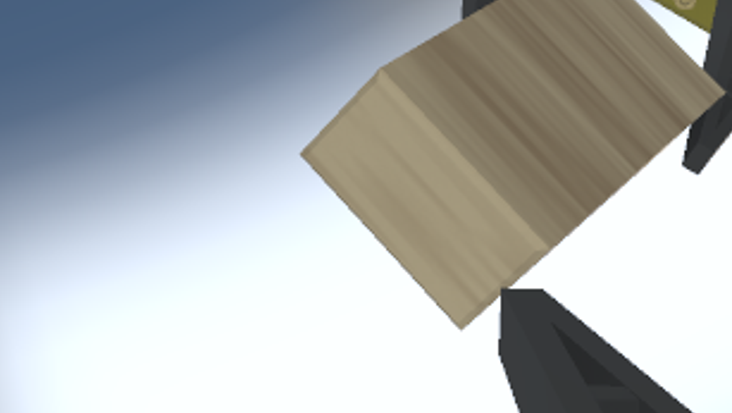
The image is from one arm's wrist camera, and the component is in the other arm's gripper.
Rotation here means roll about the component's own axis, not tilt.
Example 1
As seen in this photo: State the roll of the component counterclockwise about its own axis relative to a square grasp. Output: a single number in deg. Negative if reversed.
-11

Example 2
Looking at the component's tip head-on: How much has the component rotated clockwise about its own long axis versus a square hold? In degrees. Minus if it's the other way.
11

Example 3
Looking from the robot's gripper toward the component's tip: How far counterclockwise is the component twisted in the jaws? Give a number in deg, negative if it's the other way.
11

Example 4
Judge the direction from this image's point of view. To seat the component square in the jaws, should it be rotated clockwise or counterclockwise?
Counterclockwise
